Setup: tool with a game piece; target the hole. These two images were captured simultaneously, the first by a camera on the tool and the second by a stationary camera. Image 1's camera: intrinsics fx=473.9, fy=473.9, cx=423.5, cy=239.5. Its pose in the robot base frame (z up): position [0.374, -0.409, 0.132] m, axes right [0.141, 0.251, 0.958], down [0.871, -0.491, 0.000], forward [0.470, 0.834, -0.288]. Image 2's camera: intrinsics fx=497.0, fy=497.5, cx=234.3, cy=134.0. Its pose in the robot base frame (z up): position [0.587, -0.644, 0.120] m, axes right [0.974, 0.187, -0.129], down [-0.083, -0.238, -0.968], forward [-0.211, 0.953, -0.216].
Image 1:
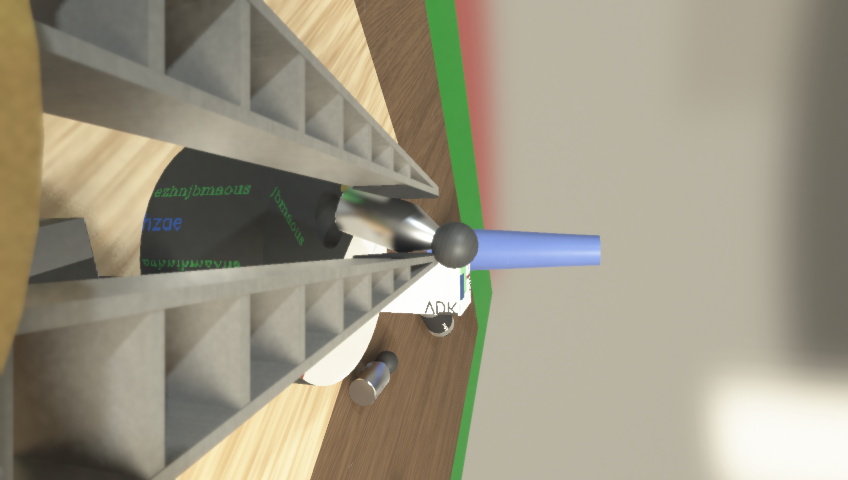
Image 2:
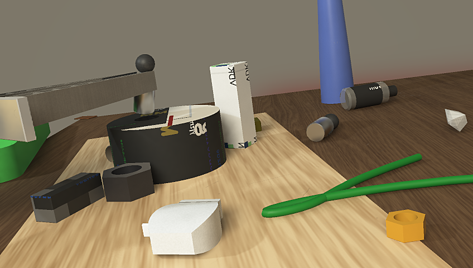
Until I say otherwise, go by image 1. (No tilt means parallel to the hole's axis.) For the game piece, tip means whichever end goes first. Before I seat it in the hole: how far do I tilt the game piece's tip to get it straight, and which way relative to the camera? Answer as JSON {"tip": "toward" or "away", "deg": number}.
{"tip": "toward", "deg": 3}

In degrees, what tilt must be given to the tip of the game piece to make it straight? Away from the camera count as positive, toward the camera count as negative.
-3°

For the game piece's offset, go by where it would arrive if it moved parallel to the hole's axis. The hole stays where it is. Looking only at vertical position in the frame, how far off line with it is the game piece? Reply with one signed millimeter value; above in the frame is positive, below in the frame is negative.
+4.0 mm

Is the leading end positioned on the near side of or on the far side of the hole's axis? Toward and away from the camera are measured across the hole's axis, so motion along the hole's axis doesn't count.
far side

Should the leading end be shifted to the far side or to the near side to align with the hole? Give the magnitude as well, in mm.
1.9 mm to the near side

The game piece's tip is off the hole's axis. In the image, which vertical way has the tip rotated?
Up

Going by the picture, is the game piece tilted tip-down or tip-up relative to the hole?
tip-up
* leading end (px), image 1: [348, 207]
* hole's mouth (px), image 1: [330, 219]
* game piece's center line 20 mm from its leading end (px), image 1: [401, 226]
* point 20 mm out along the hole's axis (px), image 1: [386, 218]
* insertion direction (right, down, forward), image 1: [-0.96, 0.00, 0.29]
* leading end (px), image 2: [143, 110]
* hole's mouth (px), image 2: [146, 118]
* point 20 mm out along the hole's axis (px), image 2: [142, 93]
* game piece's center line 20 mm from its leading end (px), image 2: [144, 86]
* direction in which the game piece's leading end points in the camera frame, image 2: [-0.11, 0.90, 0.43]
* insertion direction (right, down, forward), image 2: [0.13, 0.97, 0.22]
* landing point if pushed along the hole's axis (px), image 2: [145, 117]
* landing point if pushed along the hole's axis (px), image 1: [332, 207]

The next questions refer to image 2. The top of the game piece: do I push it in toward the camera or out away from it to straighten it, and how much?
Out away from the camera, 16 degrees

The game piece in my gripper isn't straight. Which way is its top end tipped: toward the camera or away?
Toward the camera.
